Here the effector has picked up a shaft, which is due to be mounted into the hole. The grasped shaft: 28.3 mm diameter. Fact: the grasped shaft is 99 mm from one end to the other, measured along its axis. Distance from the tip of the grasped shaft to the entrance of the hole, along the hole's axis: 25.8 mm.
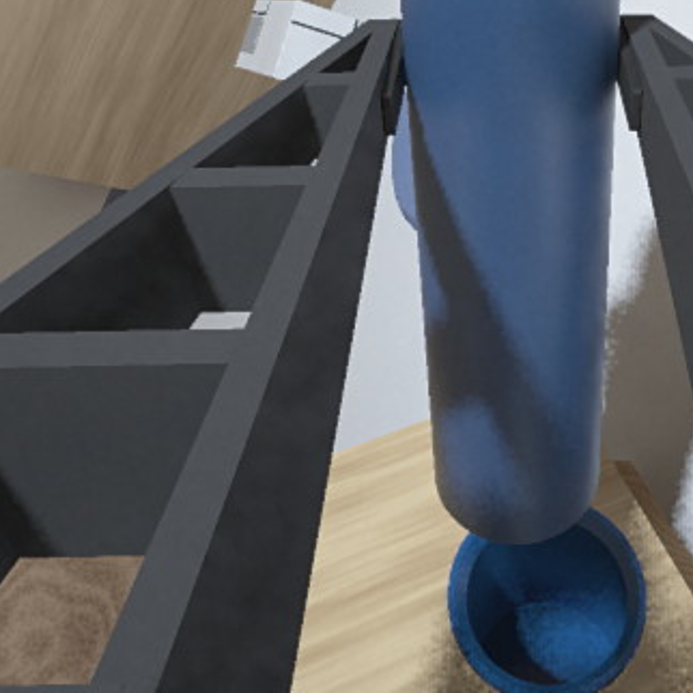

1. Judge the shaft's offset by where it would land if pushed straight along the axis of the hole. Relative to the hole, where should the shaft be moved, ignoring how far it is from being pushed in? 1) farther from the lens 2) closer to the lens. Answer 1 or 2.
2

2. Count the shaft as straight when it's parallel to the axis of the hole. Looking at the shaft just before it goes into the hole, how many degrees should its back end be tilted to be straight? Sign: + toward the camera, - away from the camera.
+2°

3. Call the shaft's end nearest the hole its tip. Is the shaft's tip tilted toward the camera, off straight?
Yes.

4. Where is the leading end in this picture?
(516, 466)

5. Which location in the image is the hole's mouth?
(546, 587)

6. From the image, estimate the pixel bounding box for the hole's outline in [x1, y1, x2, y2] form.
[465, 510, 627, 678]

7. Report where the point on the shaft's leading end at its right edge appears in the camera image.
(598, 466)

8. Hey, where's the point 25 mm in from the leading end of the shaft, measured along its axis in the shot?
(515, 356)

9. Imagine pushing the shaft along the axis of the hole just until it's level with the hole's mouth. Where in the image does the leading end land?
(518, 557)
